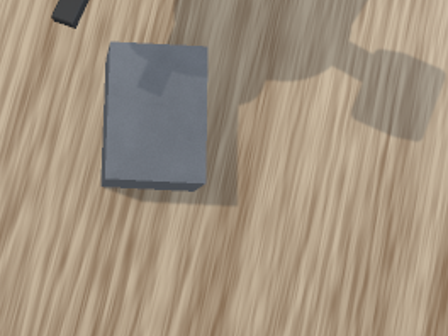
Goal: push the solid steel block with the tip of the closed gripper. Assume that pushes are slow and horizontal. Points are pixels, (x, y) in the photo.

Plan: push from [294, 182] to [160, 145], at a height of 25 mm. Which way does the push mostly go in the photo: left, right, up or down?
left

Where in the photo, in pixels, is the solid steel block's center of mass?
[153, 118]

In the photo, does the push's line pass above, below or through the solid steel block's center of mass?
Below it

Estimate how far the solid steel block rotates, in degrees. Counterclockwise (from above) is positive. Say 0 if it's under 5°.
-34
